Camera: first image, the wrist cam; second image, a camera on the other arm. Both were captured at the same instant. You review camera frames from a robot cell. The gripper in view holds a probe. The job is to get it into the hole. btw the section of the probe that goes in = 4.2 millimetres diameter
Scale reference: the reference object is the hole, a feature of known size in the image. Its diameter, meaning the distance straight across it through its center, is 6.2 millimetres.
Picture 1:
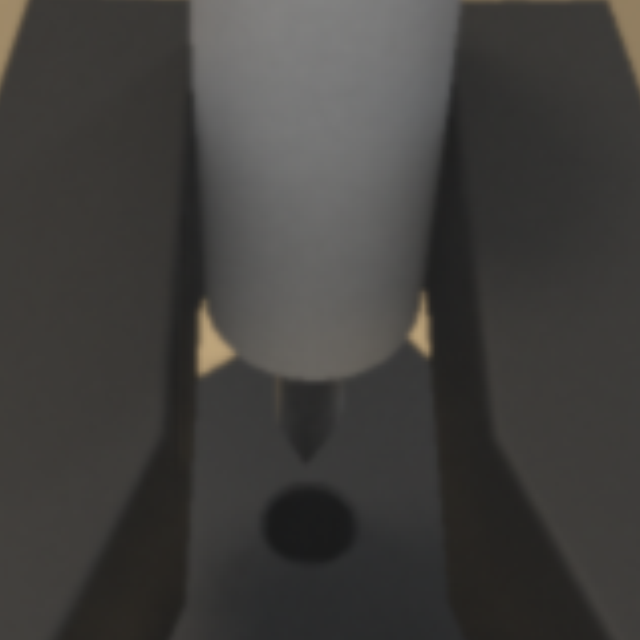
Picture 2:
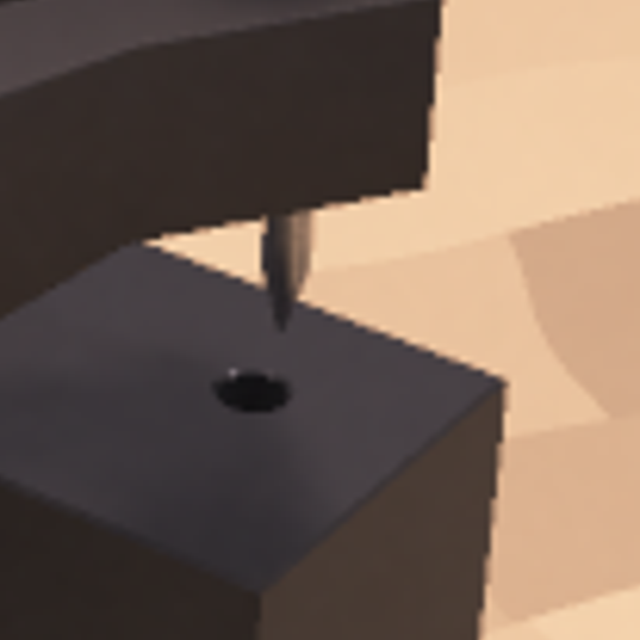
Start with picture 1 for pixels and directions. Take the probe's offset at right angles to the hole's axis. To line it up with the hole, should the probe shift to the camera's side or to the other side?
the camera's side
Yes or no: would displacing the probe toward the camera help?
Yes
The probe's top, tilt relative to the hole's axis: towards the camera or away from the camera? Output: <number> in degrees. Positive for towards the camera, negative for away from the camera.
0.0
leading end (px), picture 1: (305, 459)
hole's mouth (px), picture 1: (309, 523)
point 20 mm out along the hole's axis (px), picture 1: (316, 378)
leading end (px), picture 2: (281, 328)
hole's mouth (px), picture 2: (253, 390)
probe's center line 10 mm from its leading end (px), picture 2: (288, 227)
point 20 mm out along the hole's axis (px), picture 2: (267, 187)
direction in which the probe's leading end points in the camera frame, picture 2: [-0.03, 0.85, 0.53]
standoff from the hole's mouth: 5.6 mm
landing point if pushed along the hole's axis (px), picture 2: (277, 384)
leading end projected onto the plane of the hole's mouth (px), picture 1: (304, 495)
